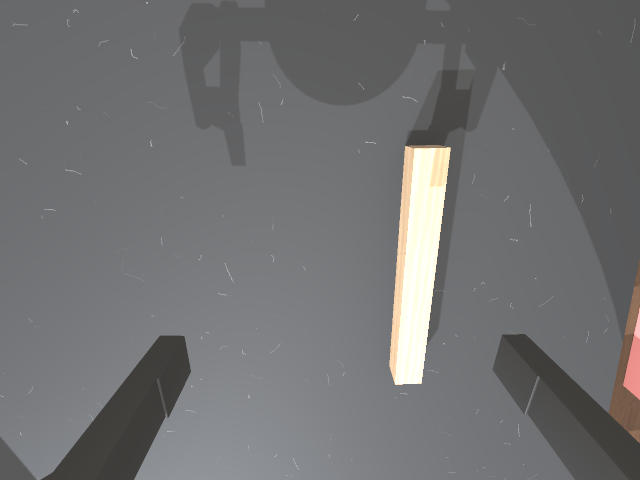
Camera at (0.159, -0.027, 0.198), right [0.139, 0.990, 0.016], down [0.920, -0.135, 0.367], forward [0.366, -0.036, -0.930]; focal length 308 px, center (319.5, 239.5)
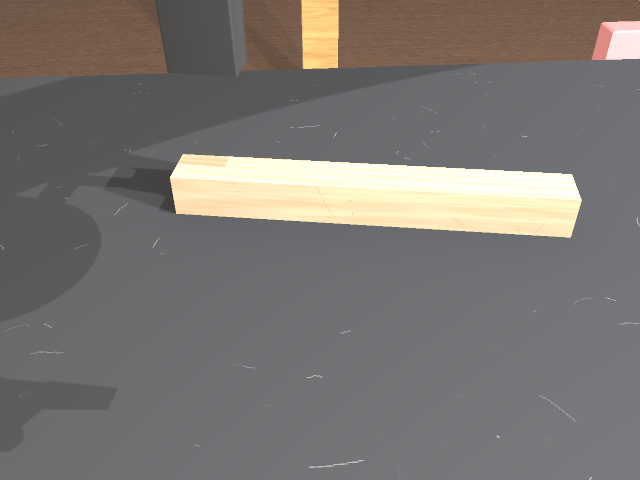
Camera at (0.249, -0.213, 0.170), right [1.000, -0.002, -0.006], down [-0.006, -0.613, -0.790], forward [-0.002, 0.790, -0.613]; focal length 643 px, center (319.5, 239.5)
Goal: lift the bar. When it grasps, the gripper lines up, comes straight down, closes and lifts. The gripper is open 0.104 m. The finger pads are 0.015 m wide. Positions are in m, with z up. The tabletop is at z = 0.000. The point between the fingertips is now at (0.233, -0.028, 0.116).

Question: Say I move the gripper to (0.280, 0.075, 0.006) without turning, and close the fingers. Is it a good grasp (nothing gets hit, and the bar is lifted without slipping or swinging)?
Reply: No
